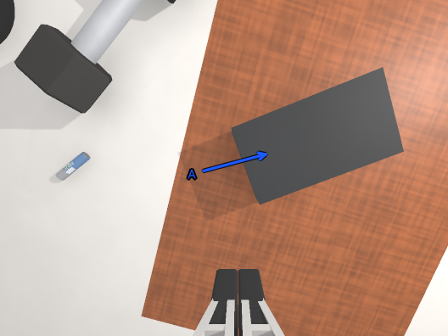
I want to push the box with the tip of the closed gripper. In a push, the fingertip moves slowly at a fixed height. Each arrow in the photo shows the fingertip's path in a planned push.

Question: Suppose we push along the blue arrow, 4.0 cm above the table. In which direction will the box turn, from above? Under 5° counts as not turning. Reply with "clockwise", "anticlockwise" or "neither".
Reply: neither

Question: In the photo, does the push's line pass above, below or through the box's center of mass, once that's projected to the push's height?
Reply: Through it

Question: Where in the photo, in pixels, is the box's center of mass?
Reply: [309, 141]

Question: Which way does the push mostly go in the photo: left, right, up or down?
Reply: right
